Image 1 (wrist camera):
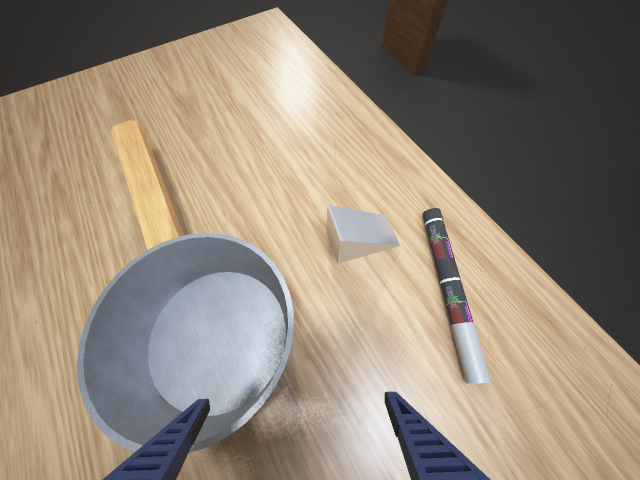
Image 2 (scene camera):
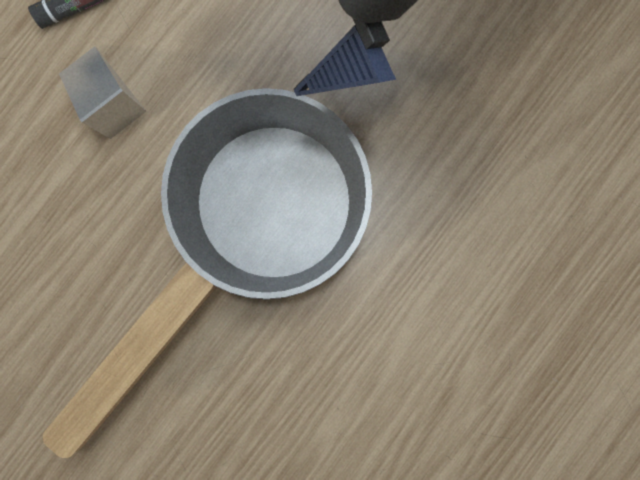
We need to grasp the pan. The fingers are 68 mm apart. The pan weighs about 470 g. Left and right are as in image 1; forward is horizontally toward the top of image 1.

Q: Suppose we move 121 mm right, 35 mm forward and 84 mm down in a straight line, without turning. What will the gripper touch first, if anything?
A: Nothing
